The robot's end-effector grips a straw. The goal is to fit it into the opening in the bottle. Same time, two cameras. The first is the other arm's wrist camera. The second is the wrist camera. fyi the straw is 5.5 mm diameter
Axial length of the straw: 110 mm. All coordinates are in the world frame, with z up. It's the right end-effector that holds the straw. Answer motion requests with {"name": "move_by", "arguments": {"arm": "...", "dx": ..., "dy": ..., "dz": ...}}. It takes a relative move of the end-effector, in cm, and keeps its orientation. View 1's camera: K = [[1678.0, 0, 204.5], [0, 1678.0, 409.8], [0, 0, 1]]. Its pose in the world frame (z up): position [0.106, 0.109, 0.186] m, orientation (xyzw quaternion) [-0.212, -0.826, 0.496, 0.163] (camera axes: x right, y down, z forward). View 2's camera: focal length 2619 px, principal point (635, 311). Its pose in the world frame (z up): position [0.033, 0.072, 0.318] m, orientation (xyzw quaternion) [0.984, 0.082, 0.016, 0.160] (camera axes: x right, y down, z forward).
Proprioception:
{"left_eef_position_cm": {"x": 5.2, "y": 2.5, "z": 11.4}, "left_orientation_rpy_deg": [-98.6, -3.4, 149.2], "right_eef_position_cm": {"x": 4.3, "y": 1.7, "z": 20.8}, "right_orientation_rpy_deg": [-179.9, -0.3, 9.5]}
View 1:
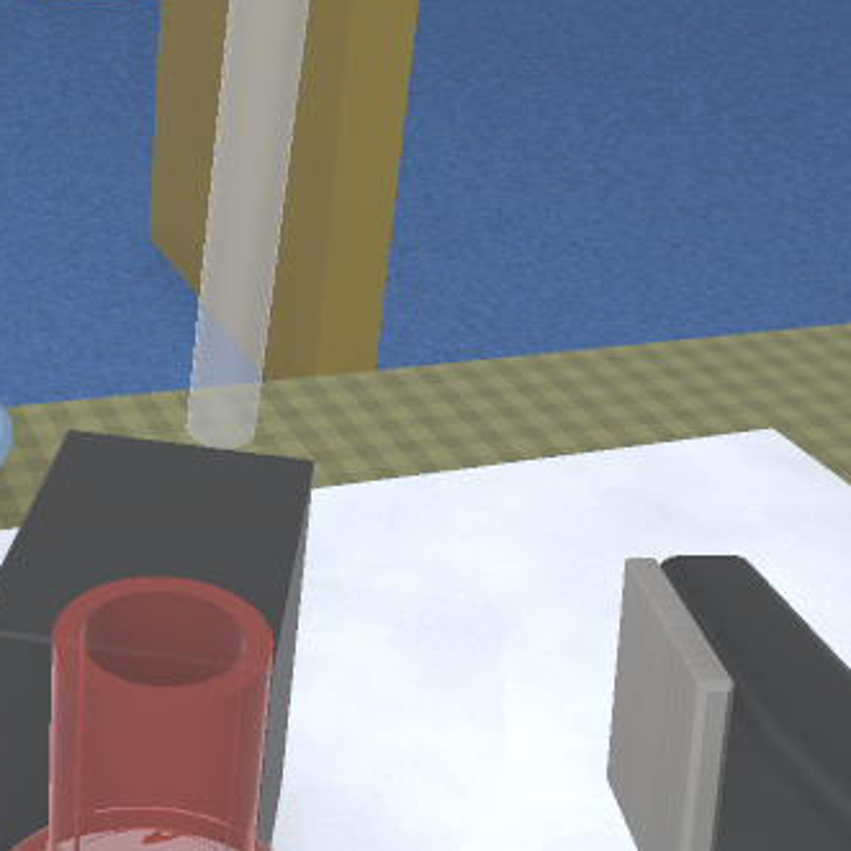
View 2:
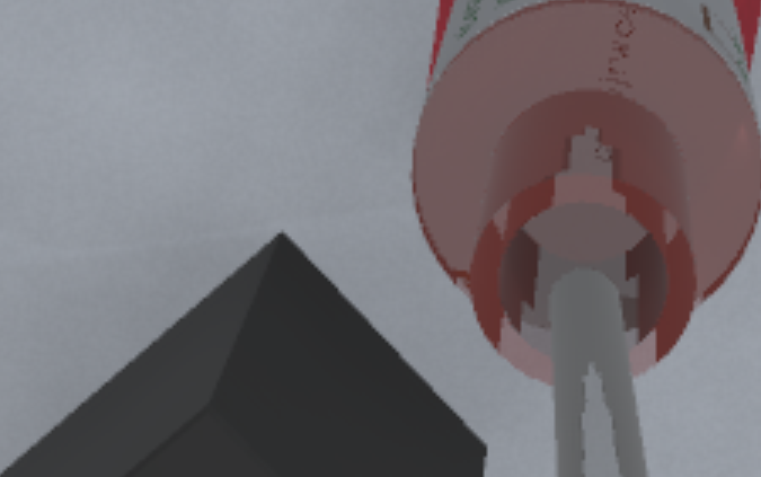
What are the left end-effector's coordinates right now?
{"x": 5.2, "y": 2.5, "z": 11.4}

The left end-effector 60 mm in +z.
{"name": "move_by", "arguments": {"arm": "left", "dx": 0.0, "dy": 0.0, "dz": 6.0}}

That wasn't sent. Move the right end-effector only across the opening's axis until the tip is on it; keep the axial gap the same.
{"name": "move_by", "arguments": {"arm": "right", "dx": 0.1, "dy": -0.6, "dz": 0.0}}
